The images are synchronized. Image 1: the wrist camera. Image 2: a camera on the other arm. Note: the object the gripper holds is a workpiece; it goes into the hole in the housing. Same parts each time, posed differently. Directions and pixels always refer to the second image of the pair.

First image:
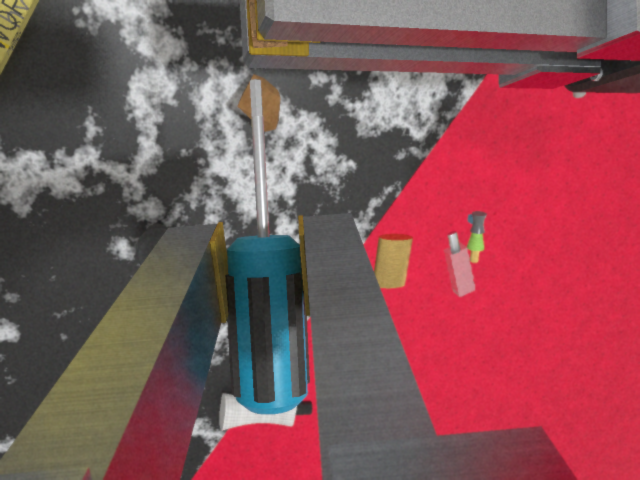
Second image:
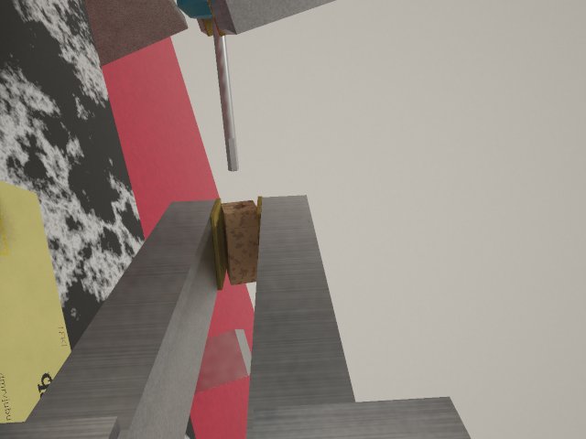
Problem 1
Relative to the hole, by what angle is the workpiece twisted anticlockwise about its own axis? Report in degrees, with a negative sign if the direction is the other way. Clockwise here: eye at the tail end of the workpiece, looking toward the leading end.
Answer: 2
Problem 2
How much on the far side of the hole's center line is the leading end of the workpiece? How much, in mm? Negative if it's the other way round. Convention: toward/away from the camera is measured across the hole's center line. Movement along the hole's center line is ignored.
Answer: 4.9

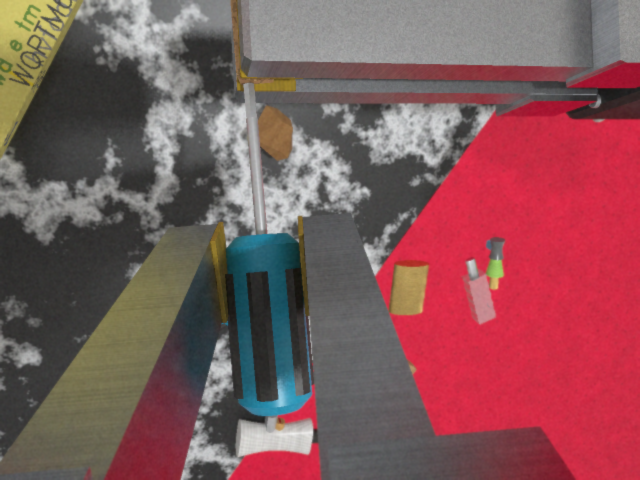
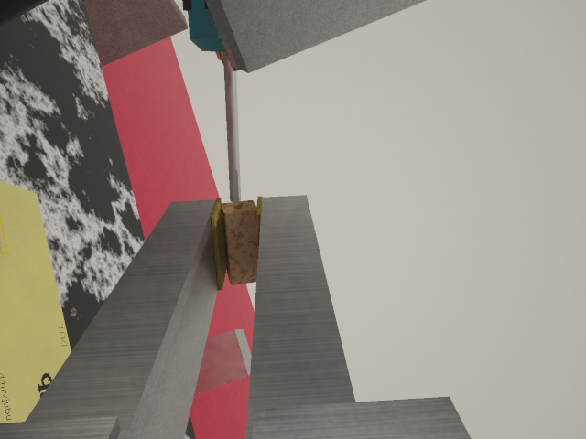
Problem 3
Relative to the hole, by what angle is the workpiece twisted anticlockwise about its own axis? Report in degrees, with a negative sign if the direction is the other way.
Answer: -1
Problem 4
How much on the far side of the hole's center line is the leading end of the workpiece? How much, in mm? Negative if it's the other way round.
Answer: 2.0

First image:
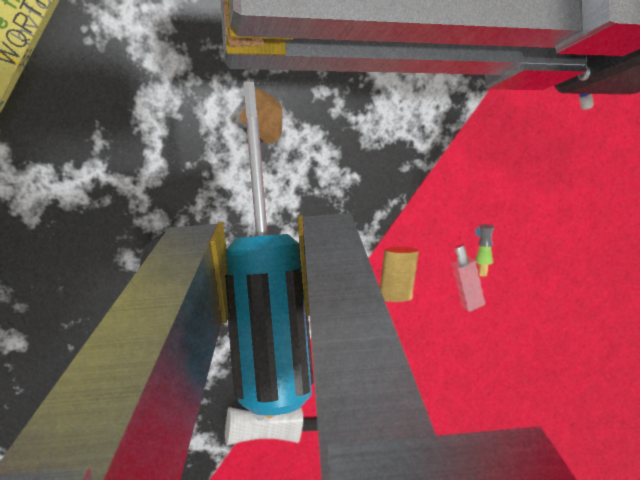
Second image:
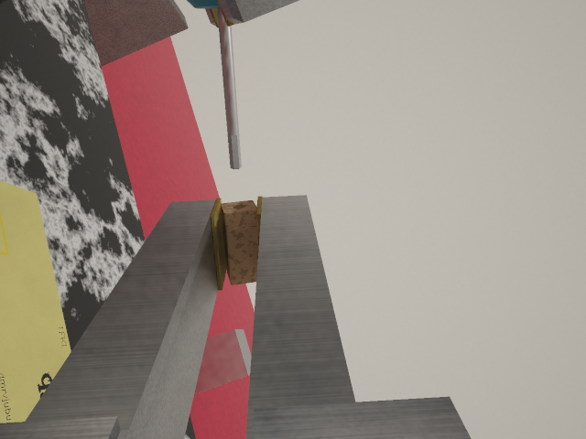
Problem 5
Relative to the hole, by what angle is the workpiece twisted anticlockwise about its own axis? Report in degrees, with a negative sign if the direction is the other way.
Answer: 0
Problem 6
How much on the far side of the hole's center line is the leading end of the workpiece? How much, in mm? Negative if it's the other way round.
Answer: 0.0

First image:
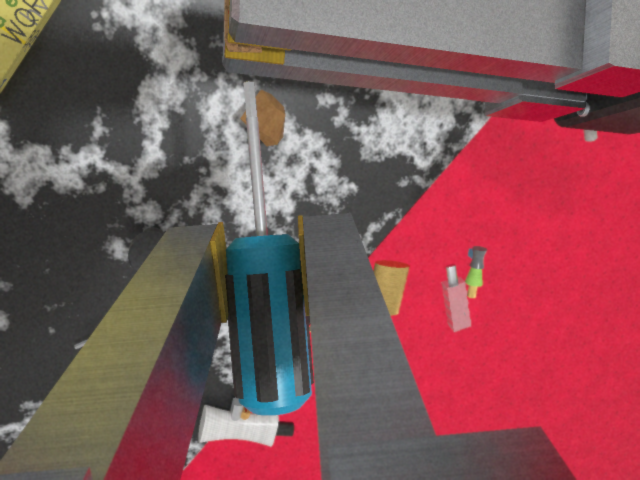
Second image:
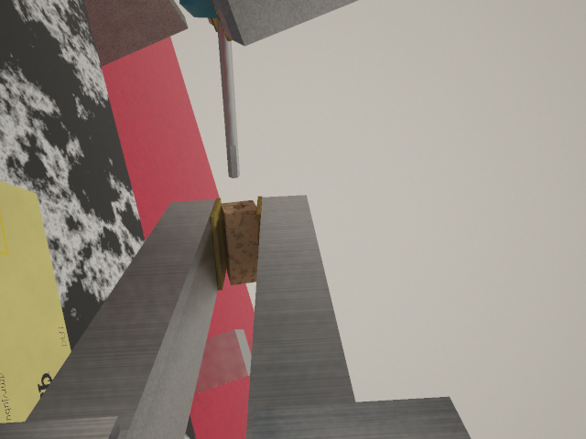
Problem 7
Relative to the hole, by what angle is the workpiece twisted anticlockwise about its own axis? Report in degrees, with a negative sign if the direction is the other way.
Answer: 0
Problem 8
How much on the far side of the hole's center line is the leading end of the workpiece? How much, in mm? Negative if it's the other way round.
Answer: -1.6

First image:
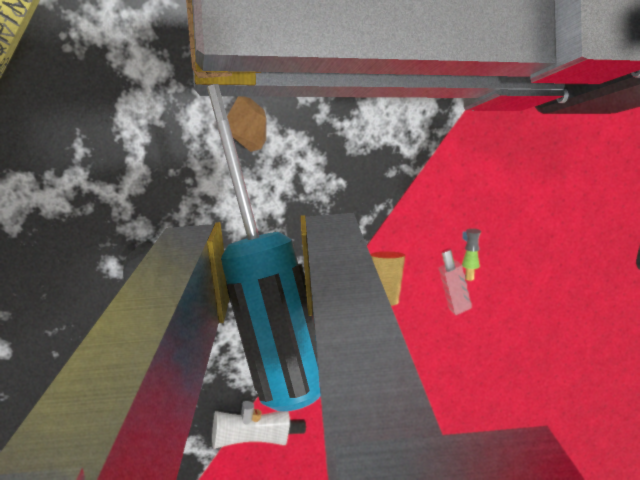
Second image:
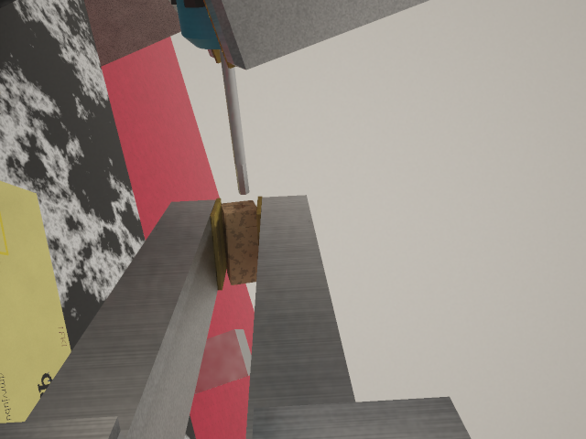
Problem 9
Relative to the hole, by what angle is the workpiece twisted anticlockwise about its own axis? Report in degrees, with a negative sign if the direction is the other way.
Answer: -20
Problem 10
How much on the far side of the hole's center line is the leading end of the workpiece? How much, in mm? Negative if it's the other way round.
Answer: 0.4
